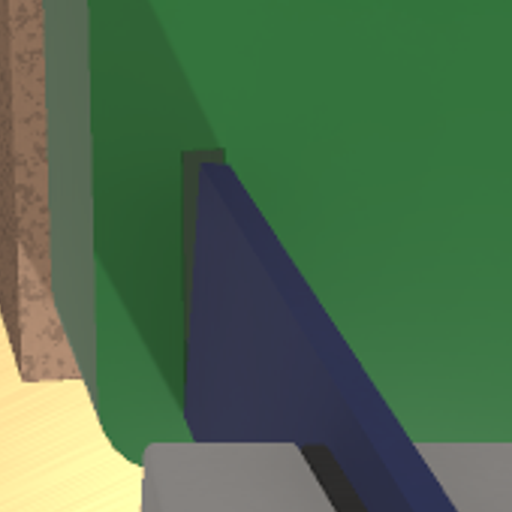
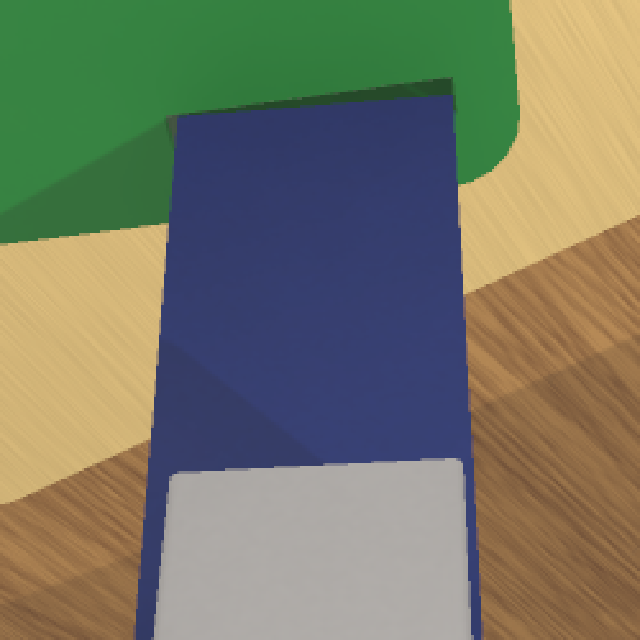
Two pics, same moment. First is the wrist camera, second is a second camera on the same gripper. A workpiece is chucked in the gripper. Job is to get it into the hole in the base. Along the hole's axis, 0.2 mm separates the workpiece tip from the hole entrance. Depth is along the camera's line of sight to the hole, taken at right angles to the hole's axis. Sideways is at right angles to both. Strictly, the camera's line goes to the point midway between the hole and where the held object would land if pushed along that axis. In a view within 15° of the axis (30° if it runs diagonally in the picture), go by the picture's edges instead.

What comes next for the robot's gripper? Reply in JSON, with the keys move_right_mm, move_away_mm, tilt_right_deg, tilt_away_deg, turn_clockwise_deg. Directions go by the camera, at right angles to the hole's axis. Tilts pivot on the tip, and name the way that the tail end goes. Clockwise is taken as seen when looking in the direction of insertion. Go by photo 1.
{"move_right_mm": 0.2, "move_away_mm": -0.4, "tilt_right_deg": 1, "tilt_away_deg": 1, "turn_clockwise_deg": -4}
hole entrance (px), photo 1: (204, 285)
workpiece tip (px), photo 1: (205, 291)
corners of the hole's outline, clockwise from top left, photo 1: (183, 152), (223, 150), (224, 414), (186, 416)
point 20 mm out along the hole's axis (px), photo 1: (255, 371)
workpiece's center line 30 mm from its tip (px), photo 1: (277, 430)
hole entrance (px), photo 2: (309, 115)
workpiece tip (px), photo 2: (315, 115)
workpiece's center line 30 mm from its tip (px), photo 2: (311, 377)
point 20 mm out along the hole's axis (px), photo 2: (305, 277)
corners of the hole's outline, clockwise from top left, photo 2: (166, 117), (450, 79), (454, 112), (174, 149)
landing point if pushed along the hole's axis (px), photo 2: (315, 114)
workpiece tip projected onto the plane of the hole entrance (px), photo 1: (205, 291)
